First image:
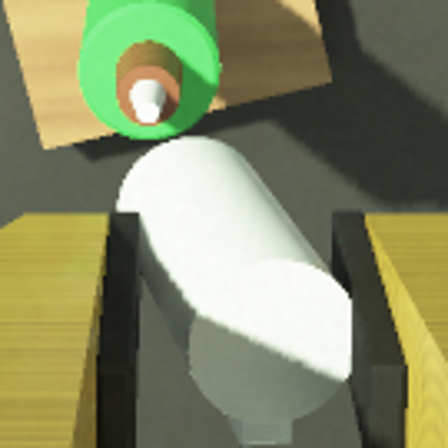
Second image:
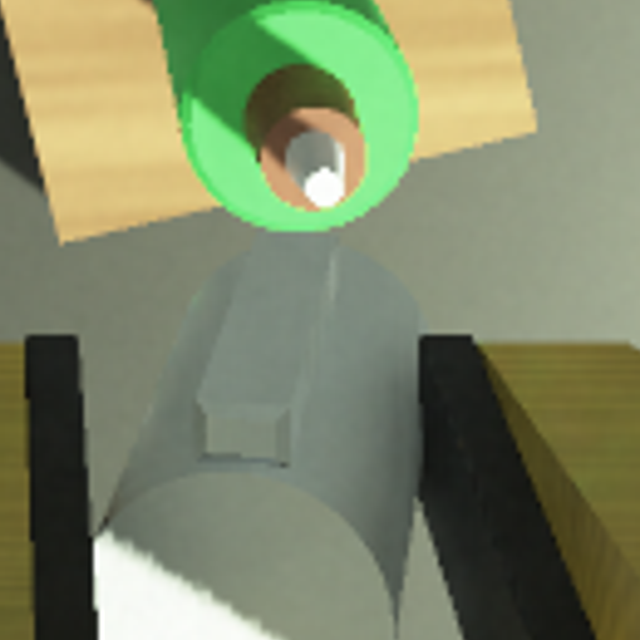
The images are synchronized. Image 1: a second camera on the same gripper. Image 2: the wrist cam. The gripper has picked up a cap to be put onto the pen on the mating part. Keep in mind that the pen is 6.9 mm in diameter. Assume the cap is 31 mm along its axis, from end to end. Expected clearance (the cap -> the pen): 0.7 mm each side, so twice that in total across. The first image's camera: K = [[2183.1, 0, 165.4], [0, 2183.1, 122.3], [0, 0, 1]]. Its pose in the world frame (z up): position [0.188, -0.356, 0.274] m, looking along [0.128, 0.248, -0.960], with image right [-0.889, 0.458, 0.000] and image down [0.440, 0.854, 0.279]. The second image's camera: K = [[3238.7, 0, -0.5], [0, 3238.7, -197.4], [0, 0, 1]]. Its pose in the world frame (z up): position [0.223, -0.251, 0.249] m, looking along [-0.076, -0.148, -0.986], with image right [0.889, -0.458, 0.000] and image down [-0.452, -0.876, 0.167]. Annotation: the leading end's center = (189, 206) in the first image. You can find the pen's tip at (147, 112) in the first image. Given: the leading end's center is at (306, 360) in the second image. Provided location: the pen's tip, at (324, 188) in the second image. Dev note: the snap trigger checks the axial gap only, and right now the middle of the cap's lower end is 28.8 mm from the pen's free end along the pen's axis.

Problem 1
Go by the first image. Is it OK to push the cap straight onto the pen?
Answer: No. Swing the cap's tail end 11° left, pivoting on its leading end. Shift the cap 3.7 mm left. Then push it straight on.
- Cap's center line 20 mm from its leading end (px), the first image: (241, 290)
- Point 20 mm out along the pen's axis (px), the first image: (146, 175)
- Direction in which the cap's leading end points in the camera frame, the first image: [-0.18, -0.27, 0.94]
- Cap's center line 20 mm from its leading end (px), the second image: (262, 518)
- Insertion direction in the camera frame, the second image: [0.00, -0.17, 0.99]
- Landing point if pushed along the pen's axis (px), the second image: (258, 189)
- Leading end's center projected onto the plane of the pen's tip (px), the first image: (186, 112)
